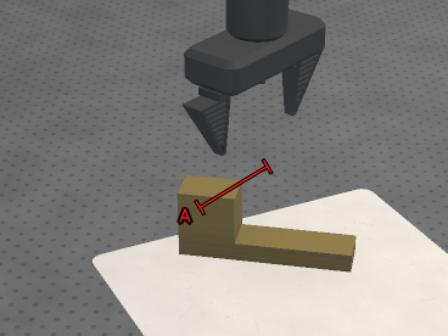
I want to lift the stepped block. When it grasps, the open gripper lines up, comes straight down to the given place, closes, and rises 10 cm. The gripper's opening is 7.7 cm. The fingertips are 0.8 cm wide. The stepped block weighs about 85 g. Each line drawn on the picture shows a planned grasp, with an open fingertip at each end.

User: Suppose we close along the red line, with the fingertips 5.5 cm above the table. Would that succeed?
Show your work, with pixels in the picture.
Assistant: Open fingertips: (199, 207) and (267, 166)
Way in: clear.
Between the pads: nothing. They close 0.4 cm short of it.
Answer: No.
